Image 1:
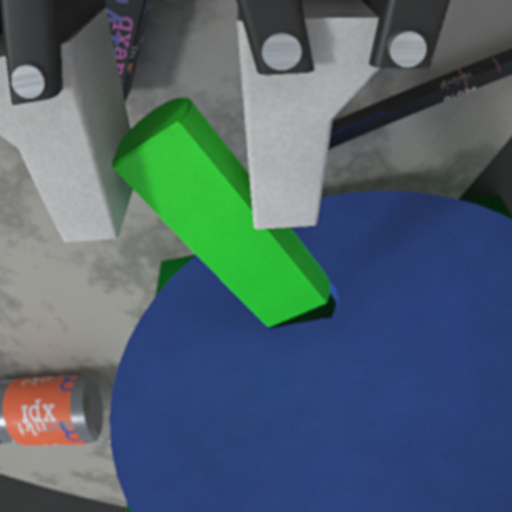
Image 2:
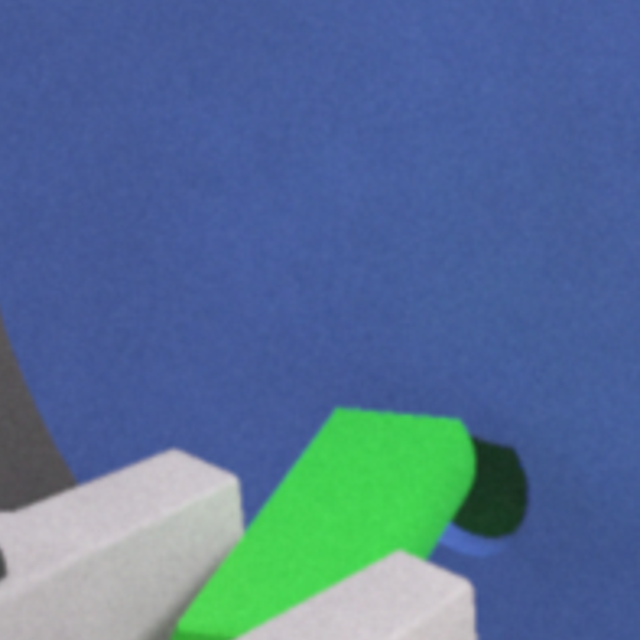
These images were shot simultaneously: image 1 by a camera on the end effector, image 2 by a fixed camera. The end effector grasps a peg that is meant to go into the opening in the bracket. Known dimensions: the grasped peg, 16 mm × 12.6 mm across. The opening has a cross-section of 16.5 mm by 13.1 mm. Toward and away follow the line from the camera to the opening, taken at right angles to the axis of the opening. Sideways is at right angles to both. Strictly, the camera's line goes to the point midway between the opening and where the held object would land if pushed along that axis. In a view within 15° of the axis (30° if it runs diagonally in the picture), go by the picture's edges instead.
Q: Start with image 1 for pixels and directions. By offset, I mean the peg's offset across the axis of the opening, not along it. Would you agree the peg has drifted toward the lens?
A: Yes
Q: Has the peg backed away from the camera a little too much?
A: No
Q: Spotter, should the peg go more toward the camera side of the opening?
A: No
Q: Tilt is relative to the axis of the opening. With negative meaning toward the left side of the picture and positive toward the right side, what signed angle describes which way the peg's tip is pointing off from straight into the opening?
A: +19°
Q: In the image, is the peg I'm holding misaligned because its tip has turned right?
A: Yes
